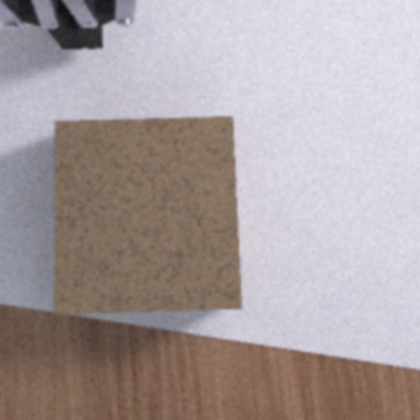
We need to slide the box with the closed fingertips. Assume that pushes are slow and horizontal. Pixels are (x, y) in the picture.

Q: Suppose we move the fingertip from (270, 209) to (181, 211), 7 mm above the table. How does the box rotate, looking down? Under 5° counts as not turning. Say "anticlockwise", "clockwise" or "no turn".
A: no turn
